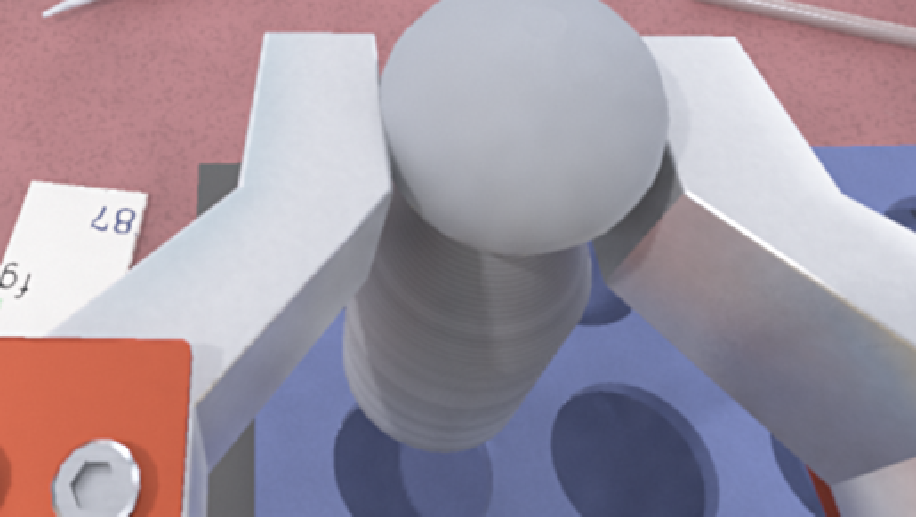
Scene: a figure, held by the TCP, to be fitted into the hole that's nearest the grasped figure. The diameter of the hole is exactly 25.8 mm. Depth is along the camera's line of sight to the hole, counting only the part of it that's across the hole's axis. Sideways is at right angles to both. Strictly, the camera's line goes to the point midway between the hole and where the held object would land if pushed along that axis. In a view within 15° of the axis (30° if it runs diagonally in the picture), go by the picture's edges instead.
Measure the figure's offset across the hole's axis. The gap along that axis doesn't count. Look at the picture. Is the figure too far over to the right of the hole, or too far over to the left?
left
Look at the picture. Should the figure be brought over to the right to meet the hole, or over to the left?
right
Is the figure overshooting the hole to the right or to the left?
left
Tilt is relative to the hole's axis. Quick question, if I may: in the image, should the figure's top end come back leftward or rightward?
It should come back 2.1° rightward.
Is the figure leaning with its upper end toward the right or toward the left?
Its upper end is leaning toward the left.
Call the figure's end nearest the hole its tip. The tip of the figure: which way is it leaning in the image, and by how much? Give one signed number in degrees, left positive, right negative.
-2.1°
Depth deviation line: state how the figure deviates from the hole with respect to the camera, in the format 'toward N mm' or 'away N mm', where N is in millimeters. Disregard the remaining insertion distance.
away 6.2 mm
